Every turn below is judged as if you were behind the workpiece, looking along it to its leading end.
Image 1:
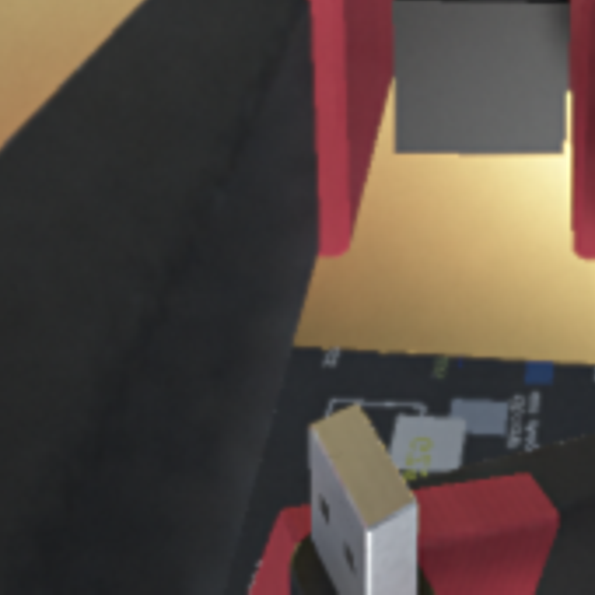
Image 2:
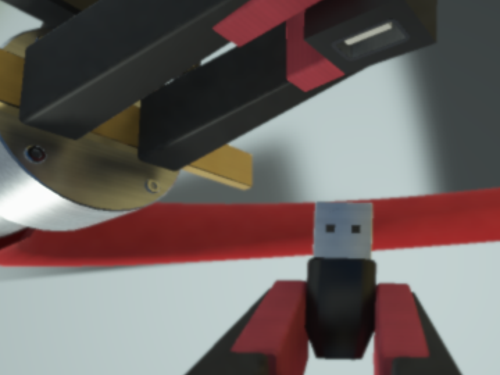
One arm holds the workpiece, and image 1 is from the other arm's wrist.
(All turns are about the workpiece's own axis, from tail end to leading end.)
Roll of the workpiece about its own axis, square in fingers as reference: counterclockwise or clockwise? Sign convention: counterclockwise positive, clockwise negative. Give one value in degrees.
0
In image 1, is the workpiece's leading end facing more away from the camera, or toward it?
Toward
